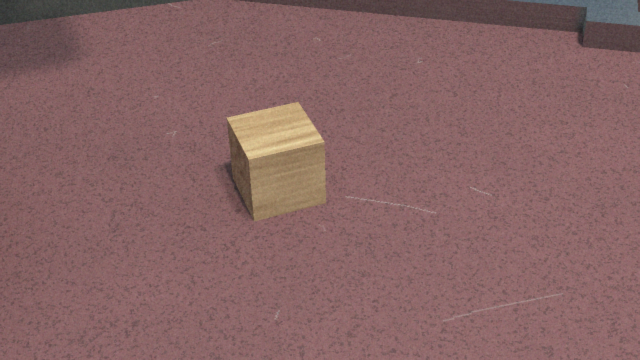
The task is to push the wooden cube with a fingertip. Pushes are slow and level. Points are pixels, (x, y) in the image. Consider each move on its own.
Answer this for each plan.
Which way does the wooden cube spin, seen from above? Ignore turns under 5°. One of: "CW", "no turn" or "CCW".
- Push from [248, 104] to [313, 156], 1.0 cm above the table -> CW
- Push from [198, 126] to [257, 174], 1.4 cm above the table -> CCW
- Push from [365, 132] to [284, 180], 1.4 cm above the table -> CW
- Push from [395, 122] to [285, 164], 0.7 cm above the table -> CCW
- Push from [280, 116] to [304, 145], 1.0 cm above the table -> CW
